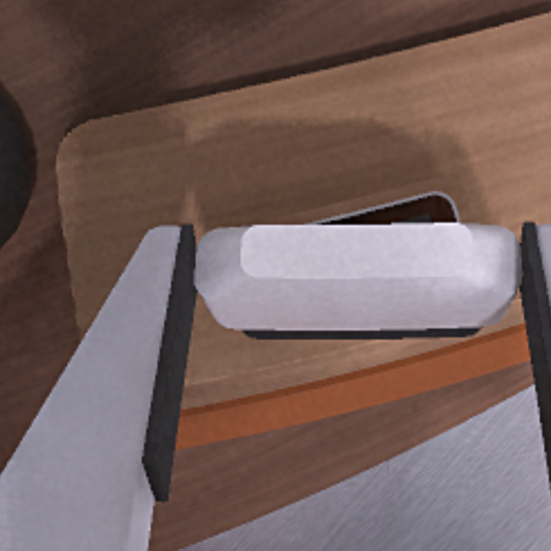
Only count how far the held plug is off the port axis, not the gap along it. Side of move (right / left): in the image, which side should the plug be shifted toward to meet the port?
Left
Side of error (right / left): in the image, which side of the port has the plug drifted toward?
Right
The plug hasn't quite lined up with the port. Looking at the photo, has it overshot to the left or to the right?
It has overshot to the right.
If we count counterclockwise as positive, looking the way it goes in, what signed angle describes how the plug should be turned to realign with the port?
15°
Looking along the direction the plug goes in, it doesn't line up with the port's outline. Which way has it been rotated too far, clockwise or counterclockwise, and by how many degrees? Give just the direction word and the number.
clockwise 15
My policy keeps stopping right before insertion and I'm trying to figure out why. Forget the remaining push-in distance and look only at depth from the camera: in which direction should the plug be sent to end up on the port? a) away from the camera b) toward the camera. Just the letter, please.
a
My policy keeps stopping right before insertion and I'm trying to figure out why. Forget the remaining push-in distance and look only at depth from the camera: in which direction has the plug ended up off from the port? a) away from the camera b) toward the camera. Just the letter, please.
b
